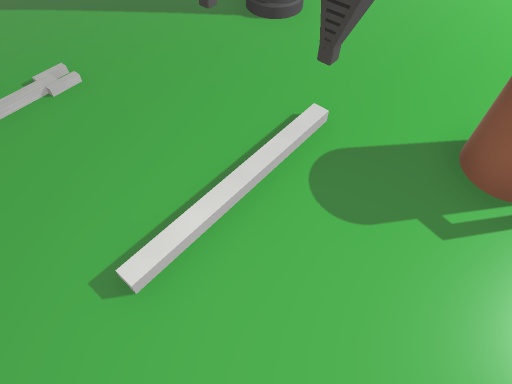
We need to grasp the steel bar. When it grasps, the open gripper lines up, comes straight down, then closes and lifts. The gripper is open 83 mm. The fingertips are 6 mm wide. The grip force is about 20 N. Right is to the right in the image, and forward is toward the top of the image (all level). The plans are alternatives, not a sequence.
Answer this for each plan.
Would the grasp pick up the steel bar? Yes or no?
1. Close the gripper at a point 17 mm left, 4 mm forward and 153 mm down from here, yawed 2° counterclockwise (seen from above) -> Yes
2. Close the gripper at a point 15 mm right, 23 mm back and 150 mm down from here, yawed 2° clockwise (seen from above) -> No
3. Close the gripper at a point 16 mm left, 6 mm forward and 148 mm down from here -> Yes
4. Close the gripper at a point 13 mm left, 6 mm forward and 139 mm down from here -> No
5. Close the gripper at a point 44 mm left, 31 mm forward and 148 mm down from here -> No
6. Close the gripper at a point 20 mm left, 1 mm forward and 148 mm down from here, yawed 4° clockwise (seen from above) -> Yes
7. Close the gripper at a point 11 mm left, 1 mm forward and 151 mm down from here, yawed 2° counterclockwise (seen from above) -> Yes
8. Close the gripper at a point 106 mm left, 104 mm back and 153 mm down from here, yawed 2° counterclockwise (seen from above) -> No
